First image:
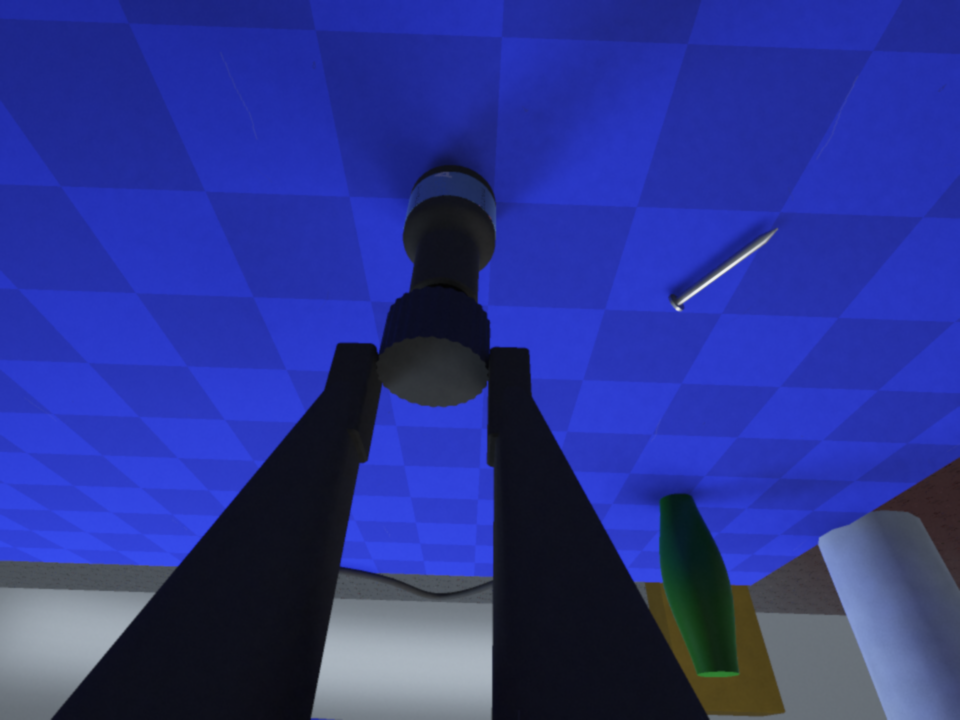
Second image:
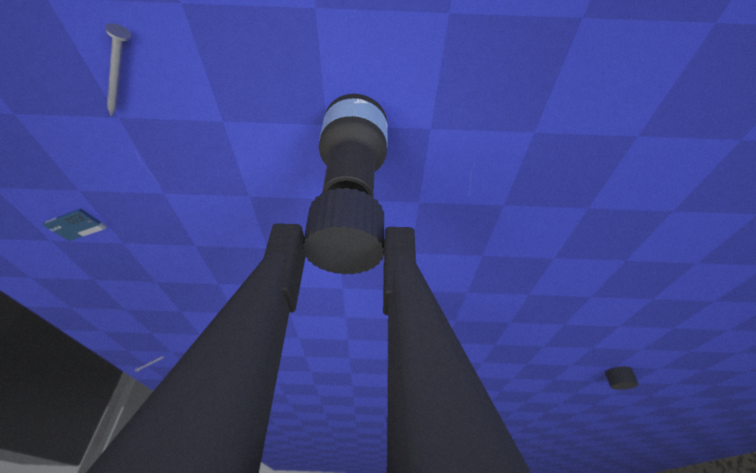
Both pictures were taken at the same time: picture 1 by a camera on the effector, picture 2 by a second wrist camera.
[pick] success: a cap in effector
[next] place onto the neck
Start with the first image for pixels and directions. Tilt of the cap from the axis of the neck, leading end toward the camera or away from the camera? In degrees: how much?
1 deg away
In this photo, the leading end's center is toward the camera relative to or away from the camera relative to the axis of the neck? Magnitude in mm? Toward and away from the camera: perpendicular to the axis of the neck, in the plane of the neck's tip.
0.7 mm toward
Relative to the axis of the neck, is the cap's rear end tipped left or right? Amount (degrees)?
1 deg left
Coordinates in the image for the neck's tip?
(442, 304)
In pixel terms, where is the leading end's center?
(438, 325)
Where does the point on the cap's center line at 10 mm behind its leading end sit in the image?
(434, 357)
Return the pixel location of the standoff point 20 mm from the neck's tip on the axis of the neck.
(436, 366)
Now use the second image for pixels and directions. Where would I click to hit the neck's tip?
(347, 196)
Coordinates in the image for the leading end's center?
(346, 215)
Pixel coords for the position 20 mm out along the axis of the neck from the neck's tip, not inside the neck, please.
(342, 242)
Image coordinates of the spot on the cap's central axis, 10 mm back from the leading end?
(344, 239)
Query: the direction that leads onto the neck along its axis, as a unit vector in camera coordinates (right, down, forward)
[0.02, -0.77, 0.63]
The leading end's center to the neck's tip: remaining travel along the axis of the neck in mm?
8.0 mm
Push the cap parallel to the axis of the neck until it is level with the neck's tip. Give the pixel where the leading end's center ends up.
(348, 198)
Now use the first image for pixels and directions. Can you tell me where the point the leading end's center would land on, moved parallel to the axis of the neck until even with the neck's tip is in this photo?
(441, 302)
